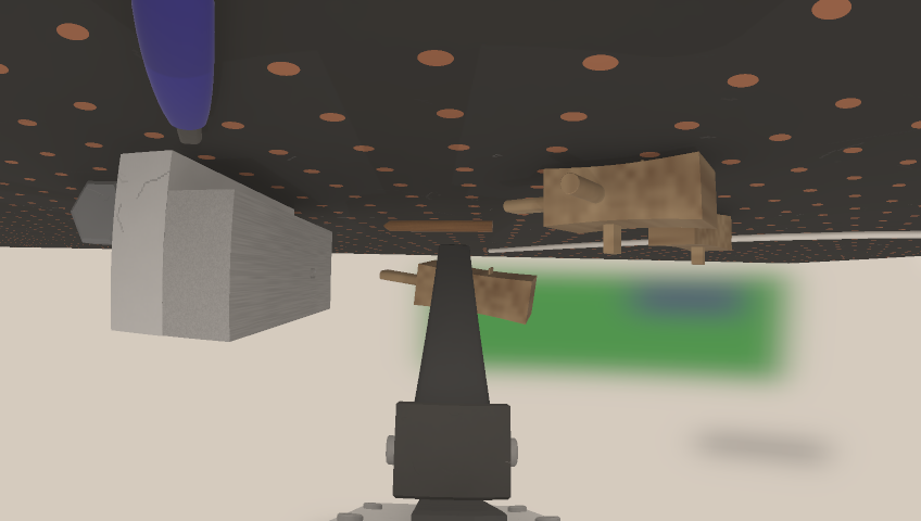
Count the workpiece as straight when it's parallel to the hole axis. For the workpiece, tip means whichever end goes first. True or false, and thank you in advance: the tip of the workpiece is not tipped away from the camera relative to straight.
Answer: False
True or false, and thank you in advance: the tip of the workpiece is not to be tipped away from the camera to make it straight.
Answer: True
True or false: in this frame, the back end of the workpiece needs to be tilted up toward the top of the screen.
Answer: True
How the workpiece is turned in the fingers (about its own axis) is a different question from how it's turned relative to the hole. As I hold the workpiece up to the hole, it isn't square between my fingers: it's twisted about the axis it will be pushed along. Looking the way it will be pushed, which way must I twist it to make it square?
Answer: Clockwise
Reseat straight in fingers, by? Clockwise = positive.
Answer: +33.3°
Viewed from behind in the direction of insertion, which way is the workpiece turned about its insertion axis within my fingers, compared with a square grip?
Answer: Anticlockwise
